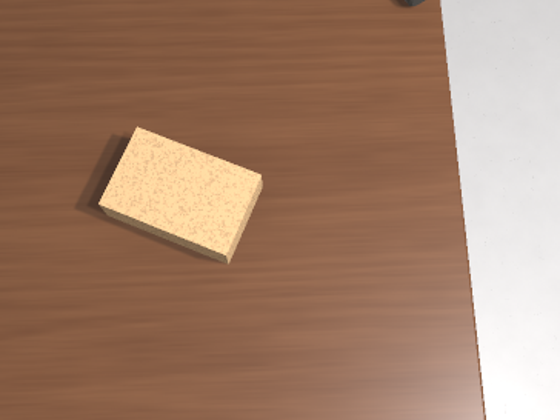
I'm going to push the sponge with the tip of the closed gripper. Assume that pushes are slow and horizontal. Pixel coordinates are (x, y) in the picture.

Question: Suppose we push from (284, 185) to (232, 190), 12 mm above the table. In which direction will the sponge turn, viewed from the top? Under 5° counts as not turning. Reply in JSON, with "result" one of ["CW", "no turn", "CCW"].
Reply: {"result": "no turn"}
